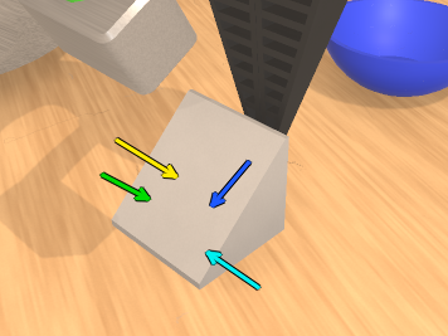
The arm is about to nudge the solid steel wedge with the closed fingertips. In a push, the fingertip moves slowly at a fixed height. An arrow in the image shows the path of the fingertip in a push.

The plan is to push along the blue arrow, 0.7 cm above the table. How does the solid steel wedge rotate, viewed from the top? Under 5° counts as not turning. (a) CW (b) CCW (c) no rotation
c
